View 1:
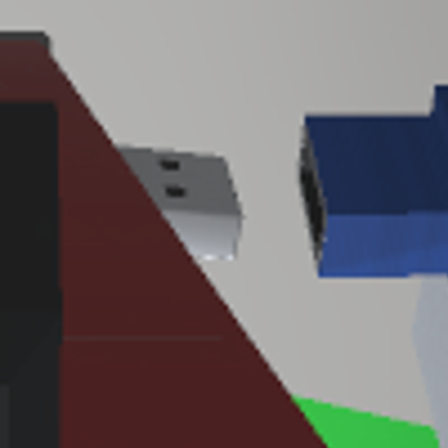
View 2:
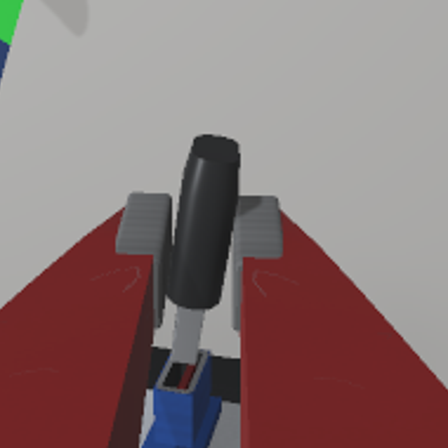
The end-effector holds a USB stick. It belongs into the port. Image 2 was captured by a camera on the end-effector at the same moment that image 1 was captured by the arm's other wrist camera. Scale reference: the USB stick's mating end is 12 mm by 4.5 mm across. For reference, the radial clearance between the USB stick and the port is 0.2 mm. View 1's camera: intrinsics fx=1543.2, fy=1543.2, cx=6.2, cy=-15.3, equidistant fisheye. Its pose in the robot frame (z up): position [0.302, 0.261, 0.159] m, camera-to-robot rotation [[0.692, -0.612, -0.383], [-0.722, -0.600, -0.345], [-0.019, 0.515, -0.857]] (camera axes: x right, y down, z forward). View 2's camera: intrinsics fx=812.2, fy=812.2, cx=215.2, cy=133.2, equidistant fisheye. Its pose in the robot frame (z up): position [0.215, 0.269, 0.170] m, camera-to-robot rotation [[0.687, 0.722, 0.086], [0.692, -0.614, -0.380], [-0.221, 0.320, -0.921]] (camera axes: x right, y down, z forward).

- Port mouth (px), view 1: [311, 194]
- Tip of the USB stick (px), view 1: [230, 206]
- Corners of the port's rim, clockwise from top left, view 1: [305, 133], [324, 217], [318, 259], [299, 174]
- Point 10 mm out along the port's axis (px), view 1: [204, 195]
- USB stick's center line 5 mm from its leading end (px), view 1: [175, 201]
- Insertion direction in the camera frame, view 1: [1.00, 0.00, -0.02]
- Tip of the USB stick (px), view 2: [184, 344]
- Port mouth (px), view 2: [183, 369]
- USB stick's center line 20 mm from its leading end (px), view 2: [200, 249]
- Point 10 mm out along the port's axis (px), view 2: [183, 325]
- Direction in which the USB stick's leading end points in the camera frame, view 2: [-0.15, 0.92, 0.35]
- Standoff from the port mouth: 8.0 mm
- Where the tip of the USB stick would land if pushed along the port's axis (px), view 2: [184, 379]
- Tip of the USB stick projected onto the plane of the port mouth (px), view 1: [317, 206]
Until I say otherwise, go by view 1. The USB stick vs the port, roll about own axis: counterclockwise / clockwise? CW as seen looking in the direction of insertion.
Counterclockwise
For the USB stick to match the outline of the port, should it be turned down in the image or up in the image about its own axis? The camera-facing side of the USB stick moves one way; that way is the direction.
Down
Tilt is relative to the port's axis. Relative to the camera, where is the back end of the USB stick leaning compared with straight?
Toward the camera
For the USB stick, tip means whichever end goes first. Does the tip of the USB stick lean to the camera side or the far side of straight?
It leans to the far side, by 5°.
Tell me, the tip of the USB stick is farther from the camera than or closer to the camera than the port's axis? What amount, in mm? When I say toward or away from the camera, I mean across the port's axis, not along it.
3.0 mm closer
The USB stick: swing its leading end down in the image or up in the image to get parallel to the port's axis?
Up
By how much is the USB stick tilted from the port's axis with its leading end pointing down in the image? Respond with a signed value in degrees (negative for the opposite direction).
6
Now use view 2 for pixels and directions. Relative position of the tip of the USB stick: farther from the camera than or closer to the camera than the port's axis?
Closer
